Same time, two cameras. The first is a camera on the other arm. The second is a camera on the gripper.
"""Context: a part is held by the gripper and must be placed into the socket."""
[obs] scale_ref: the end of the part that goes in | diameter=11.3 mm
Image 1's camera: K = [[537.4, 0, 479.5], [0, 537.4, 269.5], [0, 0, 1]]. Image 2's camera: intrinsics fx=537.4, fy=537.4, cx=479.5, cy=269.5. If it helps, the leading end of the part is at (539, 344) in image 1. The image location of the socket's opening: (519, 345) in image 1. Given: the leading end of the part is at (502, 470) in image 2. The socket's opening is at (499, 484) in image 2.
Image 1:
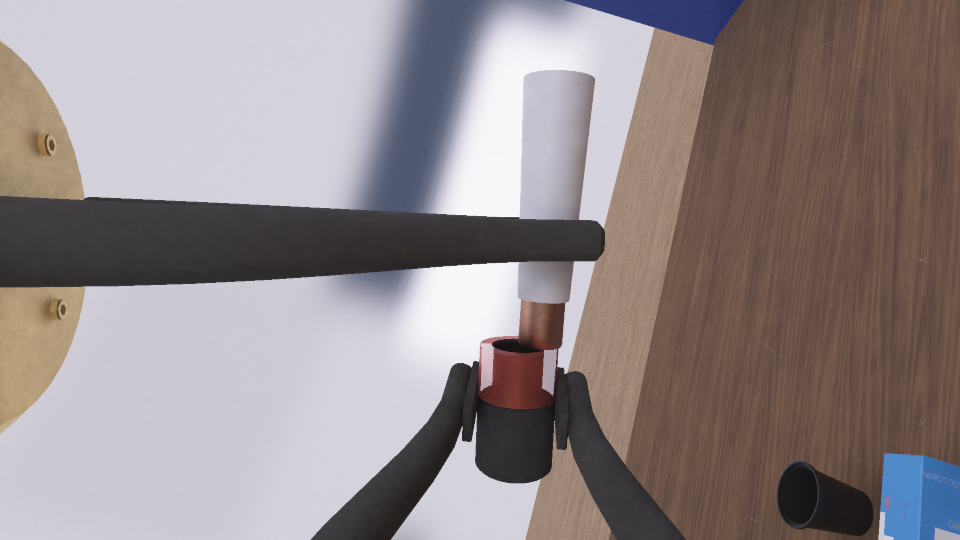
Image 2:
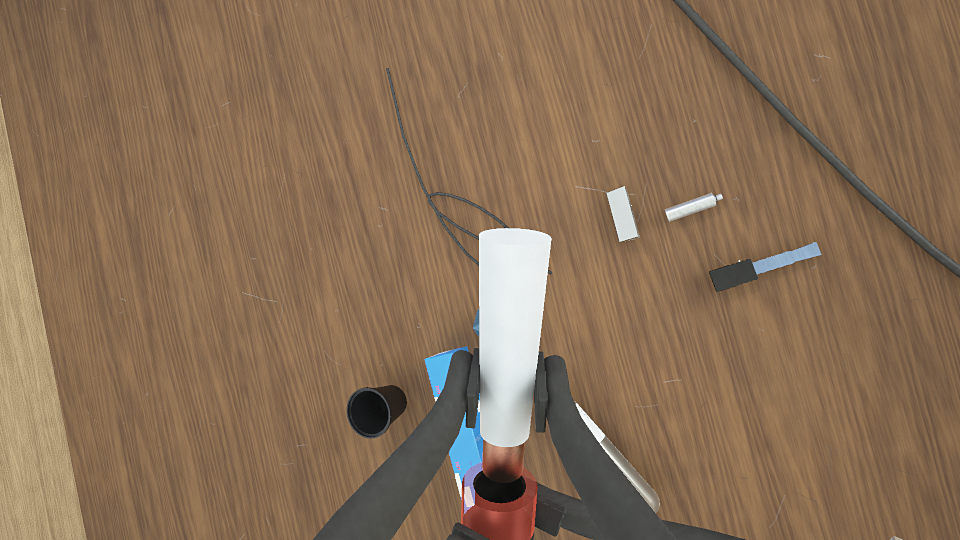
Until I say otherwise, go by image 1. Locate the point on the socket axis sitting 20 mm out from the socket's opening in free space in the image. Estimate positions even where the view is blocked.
(522, 268)

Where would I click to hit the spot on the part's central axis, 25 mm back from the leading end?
(546, 248)

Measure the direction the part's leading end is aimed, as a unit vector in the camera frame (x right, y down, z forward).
[-0.06, 0.99, 0.12]

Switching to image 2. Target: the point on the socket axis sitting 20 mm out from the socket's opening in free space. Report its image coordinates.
(502, 419)

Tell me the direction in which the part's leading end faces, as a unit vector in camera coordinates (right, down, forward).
[-0.03, 0.96, 0.29]

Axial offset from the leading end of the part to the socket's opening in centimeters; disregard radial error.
0.0 cm

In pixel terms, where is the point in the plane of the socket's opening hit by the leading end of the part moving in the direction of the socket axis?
(502, 470)

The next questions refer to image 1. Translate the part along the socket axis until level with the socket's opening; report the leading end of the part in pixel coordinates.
(539, 345)

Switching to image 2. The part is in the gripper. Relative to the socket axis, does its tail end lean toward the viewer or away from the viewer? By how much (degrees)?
1° away

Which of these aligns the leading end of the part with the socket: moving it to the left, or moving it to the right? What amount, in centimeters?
0.1 cm left

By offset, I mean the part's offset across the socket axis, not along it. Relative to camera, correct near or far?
Near

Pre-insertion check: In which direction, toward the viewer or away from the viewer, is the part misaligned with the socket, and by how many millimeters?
Away from the viewer, 5 mm

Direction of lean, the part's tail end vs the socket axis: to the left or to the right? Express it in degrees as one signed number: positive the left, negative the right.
0
